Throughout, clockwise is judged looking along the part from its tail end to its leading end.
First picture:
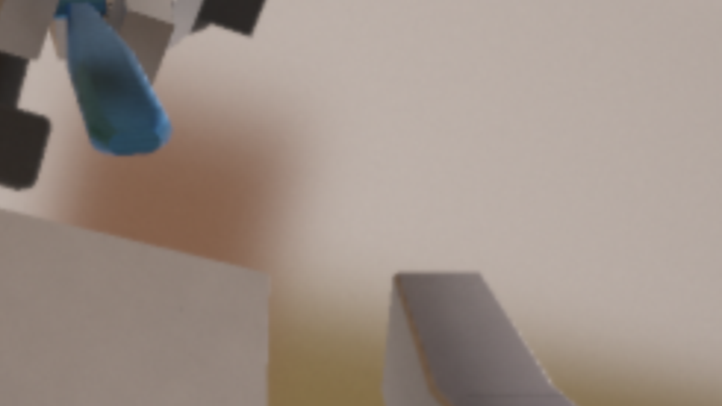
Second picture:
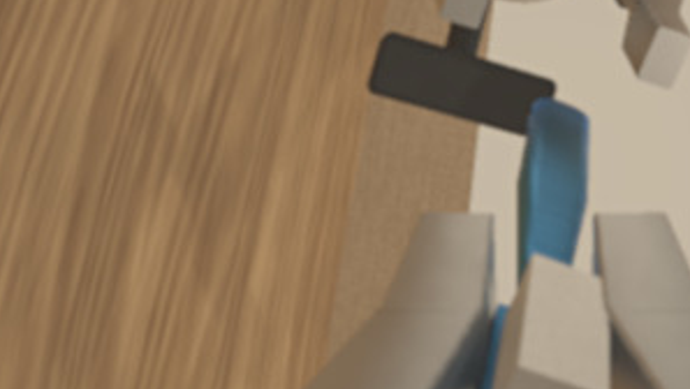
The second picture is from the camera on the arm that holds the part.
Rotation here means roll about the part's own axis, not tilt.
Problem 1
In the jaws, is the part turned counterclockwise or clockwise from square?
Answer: clockwise
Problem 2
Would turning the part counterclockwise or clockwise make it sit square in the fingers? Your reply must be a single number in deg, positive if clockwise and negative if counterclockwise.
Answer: -22
